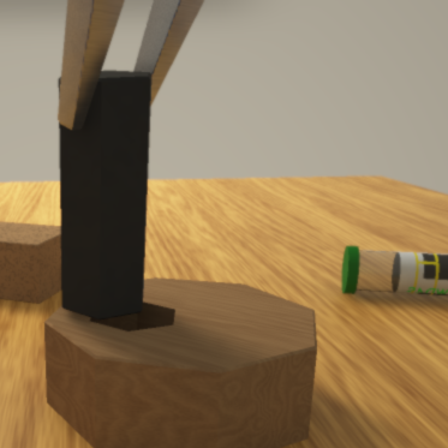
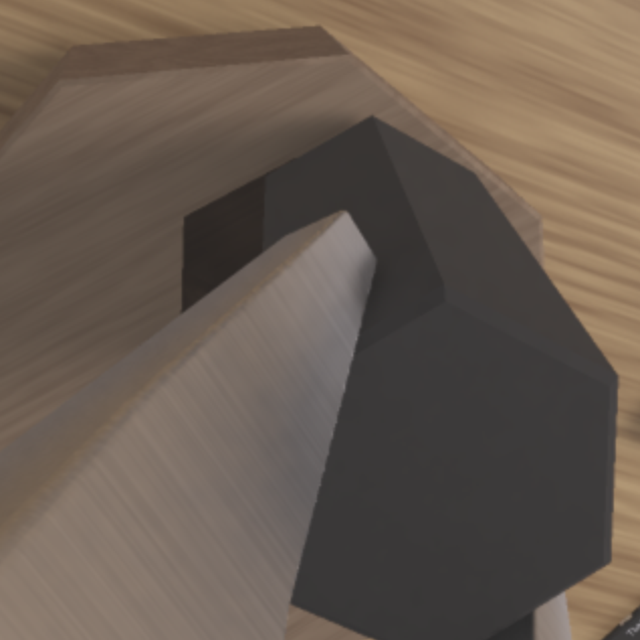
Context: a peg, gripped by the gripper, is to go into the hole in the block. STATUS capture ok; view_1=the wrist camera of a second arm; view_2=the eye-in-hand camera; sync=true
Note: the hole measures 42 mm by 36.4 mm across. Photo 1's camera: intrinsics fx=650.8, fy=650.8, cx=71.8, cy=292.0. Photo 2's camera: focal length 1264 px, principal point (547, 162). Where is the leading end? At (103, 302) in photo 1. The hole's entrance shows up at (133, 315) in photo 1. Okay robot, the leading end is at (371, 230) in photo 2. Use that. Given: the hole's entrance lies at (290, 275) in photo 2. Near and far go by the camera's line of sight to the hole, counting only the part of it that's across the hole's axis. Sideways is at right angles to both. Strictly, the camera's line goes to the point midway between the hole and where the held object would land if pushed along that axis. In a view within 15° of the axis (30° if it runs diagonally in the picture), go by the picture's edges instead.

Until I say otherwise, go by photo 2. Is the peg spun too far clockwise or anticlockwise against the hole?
anticlockwise
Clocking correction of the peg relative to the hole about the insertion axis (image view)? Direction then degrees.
CW 3 deg
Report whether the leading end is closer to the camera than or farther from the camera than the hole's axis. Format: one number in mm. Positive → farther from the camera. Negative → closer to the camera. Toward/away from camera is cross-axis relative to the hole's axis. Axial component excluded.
-2.1
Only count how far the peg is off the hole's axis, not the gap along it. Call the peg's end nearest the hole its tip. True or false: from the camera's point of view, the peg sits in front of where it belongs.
True
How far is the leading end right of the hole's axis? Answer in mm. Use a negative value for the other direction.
15.9
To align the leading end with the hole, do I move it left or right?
Left
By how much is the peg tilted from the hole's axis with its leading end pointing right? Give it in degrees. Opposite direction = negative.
4
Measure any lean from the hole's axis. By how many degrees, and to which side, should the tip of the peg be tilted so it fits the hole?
4° to the left
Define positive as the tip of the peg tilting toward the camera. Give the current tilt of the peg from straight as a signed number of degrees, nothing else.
-4
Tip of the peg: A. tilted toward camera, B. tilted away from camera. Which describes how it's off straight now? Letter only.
B
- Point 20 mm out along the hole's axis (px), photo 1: (133, 271)
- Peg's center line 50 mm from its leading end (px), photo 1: (105, 195)
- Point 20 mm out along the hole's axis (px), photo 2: (303, 313)
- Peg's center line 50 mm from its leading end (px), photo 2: (397, 323)
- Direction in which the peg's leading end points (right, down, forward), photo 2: [-0.20, -0.20, 0.96]
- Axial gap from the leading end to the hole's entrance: 3.0 mm
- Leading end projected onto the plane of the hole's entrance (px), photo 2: (368, 225)
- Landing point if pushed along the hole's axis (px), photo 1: (103, 308)
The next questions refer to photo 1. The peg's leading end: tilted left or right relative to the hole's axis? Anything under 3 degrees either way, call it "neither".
neither
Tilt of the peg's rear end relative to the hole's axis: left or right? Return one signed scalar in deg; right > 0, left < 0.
1
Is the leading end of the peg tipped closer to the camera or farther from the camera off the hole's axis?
Farther
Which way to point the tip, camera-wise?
Toward the camera.
